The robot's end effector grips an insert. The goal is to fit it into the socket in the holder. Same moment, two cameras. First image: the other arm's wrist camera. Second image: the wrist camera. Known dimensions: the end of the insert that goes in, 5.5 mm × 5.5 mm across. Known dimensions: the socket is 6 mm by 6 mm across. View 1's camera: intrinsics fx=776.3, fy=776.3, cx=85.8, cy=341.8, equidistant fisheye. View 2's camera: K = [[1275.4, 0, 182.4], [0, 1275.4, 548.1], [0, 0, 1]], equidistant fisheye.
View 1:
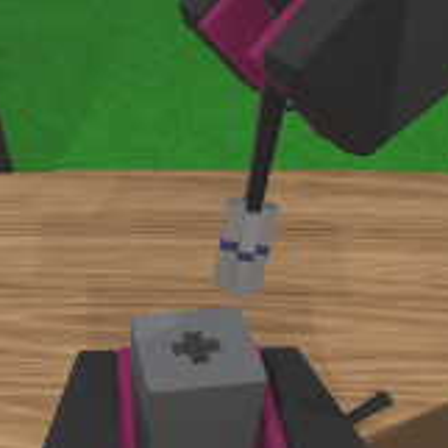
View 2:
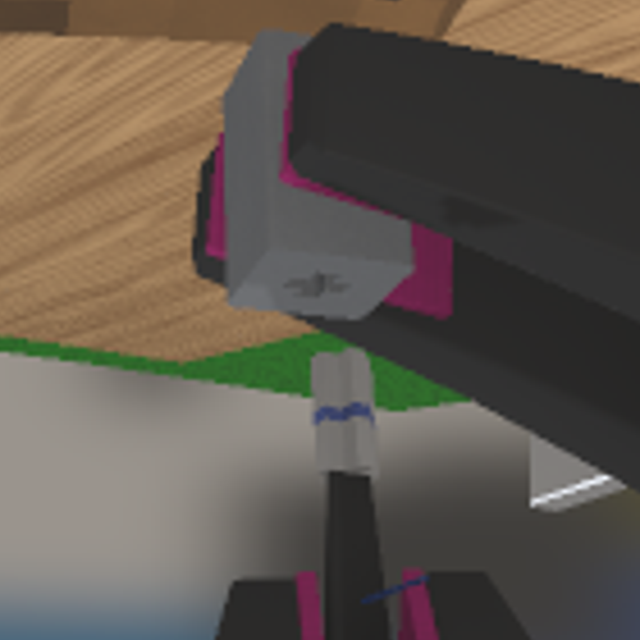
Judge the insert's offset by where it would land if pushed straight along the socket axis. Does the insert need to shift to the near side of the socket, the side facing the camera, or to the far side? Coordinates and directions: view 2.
far

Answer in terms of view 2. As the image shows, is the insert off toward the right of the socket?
Yes

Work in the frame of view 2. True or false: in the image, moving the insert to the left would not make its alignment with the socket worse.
True

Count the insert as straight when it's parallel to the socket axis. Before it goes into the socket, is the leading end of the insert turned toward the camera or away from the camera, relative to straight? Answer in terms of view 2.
away

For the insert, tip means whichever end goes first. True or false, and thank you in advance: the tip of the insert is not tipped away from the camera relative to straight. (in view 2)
False

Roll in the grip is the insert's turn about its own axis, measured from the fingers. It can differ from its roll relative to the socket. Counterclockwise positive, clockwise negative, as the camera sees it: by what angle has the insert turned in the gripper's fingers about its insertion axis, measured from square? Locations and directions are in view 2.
-32°

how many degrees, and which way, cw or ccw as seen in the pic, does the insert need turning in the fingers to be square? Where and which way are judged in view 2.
32° ccw

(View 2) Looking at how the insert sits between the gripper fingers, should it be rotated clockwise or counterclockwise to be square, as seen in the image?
Counterclockwise

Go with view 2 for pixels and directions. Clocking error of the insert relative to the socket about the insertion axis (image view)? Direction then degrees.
CW 14 deg
